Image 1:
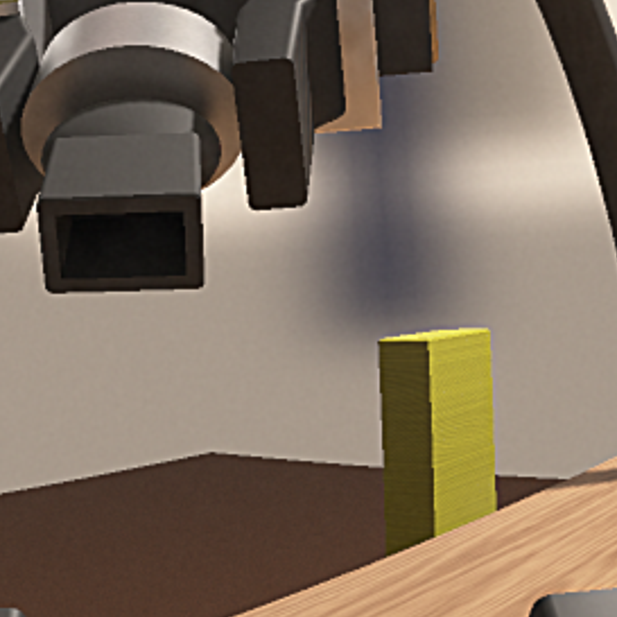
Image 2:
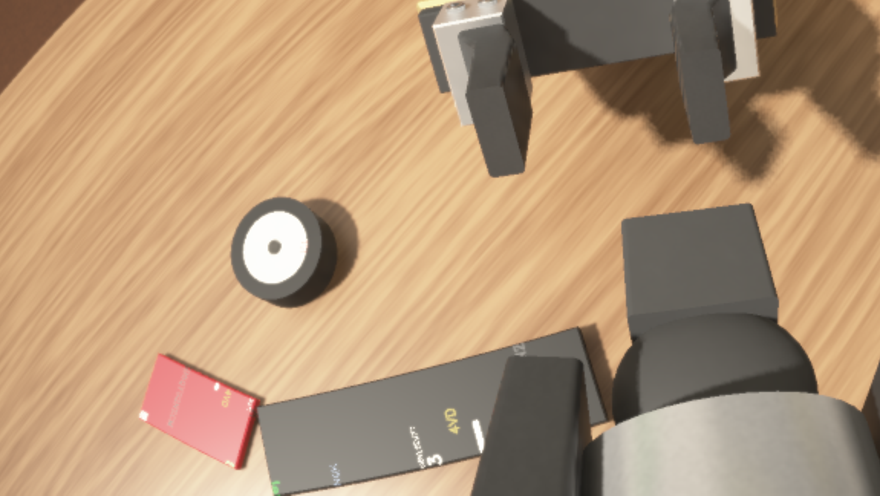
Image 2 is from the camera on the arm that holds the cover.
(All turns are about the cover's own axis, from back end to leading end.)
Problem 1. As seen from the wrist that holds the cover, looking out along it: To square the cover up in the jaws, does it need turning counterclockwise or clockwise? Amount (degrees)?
Clockwise, 6 deg
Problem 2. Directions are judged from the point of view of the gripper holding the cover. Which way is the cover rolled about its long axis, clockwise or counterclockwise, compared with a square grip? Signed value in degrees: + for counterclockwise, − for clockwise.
6
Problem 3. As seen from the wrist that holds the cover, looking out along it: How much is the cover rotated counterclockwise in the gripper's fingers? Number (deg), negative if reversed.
6
